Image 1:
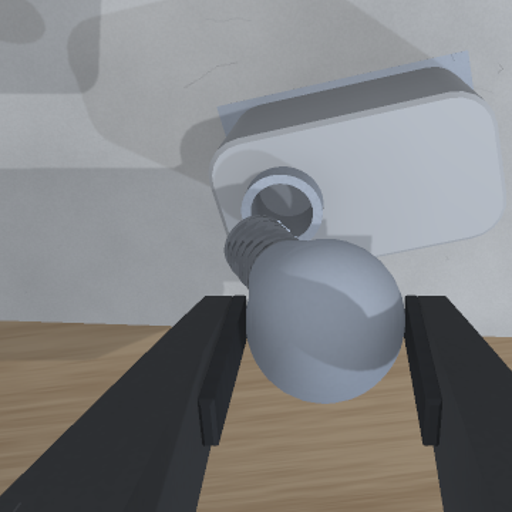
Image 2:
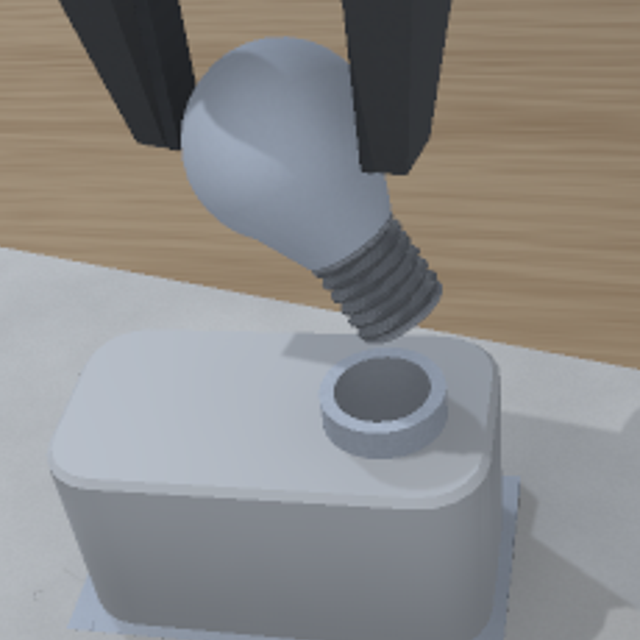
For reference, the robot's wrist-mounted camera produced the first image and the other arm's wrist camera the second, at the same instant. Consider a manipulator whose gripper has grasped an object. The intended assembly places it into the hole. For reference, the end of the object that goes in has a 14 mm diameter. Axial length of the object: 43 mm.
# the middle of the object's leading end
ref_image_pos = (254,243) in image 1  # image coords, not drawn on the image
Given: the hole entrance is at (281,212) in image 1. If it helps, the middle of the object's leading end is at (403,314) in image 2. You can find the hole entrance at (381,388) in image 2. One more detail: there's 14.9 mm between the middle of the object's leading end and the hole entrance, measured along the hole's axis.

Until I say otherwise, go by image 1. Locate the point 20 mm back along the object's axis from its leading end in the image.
(297,289)
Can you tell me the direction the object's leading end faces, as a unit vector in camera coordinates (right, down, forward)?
[-0.52, -0.32, 0.79]
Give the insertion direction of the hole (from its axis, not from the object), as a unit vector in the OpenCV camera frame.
[0.00, -0.36, 0.93]
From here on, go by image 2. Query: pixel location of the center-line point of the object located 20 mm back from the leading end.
(323,202)
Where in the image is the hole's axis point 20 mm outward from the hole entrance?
(371,282)
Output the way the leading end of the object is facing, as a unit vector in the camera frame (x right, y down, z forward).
[0.60, 0.71, 0.37]
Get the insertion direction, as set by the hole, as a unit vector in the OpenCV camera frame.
[0.17, 0.69, 0.70]
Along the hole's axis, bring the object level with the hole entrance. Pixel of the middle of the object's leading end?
(409,392)
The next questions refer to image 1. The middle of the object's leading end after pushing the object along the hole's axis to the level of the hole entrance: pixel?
(263,214)
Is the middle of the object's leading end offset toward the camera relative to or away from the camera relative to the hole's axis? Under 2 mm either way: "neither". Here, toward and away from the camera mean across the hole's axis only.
neither
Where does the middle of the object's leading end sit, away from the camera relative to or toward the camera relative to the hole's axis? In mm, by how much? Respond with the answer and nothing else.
2 mm away
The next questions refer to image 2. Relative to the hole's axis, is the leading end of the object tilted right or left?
right
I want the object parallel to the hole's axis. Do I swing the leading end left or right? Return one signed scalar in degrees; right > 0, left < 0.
-28
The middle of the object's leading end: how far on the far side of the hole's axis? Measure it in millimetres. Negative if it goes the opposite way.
-1
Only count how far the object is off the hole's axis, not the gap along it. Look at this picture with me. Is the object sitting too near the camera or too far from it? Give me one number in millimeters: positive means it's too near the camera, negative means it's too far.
+1 mm
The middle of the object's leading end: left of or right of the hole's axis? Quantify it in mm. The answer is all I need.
4 mm right
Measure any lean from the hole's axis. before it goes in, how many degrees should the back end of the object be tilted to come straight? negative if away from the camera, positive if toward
+15°
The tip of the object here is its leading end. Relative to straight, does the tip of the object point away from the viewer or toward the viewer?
toward
